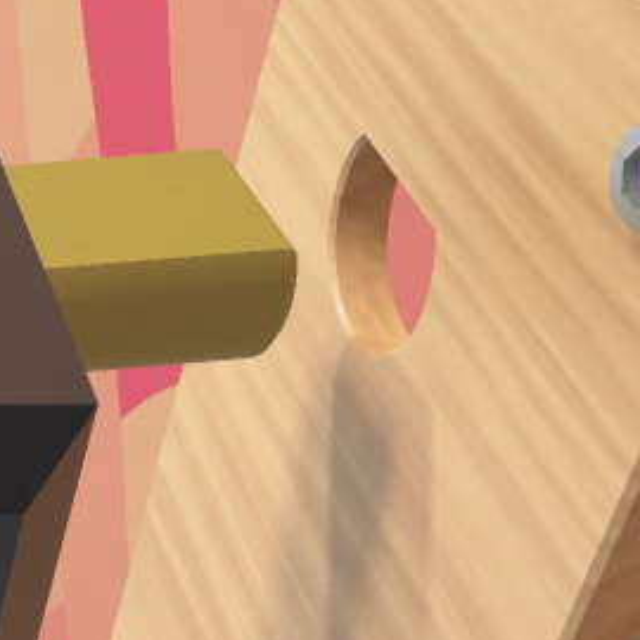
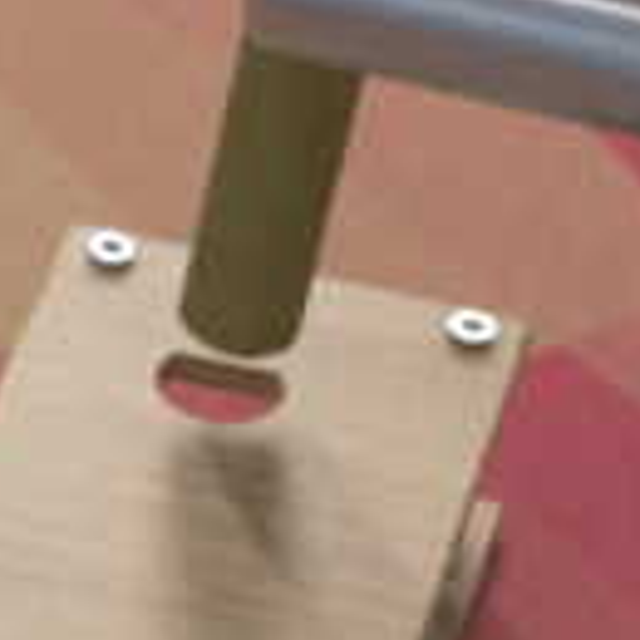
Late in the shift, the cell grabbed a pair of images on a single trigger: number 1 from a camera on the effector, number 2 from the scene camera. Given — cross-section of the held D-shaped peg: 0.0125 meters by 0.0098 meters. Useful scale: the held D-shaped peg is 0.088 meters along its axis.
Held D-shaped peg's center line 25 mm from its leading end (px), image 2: [287, 123]
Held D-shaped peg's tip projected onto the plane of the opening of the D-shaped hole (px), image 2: [229, 385]
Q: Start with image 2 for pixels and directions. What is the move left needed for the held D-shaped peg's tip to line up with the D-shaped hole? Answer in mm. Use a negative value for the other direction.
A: 1
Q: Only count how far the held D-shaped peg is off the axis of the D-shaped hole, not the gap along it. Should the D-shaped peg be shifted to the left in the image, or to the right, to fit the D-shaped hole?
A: It should be shifted to the left.
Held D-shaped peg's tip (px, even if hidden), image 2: [237, 322]
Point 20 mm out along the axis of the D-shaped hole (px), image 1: [30, 240]
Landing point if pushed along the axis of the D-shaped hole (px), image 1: [385, 248]
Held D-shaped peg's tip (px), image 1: [250, 248]
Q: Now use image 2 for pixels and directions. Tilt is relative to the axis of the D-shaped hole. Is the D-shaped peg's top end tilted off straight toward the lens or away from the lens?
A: Toward the lens, 3 degrees.
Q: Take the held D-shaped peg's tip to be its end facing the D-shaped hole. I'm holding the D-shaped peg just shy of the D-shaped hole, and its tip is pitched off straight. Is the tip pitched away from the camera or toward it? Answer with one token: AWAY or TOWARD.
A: AWAY
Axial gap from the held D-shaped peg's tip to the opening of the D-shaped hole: 8 mm
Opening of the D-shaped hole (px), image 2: [220, 383]
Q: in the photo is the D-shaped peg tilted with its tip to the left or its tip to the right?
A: left
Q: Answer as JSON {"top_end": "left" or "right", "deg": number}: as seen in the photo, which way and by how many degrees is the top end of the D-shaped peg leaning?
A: {"top_end": "right", "deg": 5}
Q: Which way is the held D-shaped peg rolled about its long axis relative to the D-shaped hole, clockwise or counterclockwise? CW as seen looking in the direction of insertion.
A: Clockwise
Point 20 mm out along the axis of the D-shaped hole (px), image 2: [242, 218]
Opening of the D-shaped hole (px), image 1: [379, 240]
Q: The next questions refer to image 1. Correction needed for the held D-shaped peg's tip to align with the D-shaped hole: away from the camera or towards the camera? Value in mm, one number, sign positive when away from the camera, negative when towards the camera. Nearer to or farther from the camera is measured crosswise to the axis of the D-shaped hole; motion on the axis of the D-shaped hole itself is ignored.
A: 1
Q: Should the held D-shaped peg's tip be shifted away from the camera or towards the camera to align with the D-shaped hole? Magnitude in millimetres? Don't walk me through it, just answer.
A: Away, 1 mm
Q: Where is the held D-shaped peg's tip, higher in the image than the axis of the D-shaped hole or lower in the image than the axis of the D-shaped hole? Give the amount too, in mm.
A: 0 mm
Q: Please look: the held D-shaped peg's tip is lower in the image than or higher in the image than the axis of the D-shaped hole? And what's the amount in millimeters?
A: 0 mm
